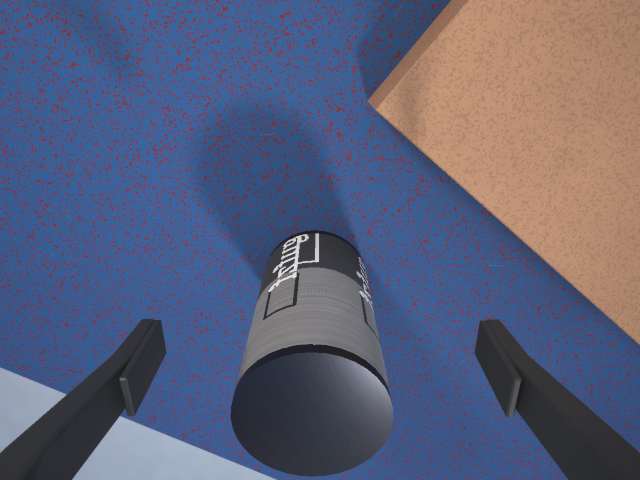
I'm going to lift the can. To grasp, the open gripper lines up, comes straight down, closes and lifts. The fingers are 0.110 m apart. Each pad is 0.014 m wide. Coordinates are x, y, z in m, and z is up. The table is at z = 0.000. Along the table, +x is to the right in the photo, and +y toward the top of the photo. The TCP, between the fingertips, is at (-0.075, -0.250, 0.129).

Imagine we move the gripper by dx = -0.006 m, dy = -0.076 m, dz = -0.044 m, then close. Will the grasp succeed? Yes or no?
No

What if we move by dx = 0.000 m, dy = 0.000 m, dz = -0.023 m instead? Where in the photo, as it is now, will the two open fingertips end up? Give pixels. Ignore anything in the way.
(182, 302) and (458, 302)

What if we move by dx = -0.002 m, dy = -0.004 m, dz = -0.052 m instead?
(197, 276) and (435, 276)
